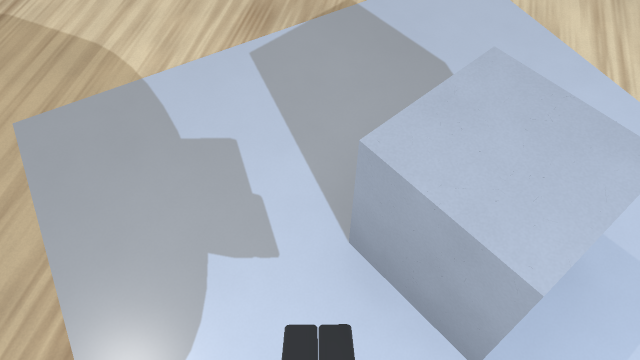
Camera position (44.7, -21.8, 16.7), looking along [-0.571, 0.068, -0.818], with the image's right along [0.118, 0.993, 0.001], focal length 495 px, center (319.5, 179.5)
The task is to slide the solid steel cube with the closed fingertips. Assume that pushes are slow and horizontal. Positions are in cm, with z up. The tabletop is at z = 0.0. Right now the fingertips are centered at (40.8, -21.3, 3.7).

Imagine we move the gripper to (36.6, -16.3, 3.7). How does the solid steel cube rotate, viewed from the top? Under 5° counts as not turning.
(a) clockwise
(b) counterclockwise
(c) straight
a

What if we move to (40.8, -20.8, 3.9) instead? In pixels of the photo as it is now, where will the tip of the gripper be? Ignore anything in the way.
(339, 341)
